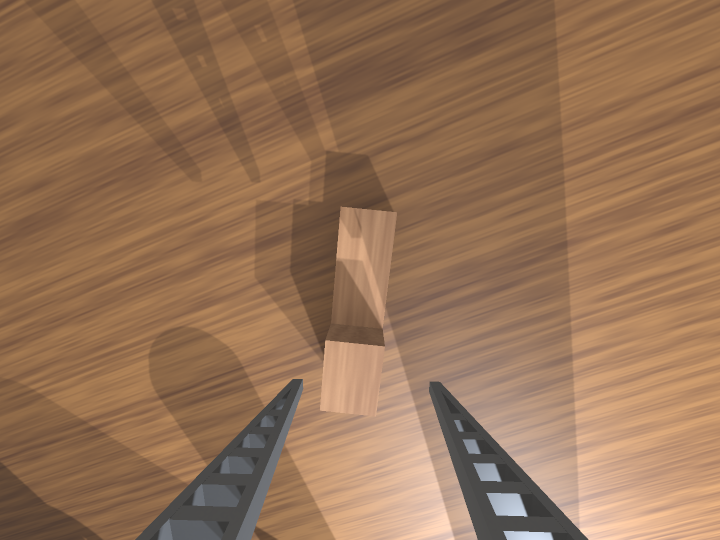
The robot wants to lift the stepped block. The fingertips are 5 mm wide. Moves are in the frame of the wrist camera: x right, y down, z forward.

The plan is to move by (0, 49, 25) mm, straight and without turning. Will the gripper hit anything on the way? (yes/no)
no

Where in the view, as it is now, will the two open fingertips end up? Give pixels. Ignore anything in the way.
(311, 451) and (417, 454)

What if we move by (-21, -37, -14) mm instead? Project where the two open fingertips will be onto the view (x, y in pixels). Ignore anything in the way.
(246, 311) and (387, 313)

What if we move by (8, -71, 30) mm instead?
(326, 242) and (428, 243)
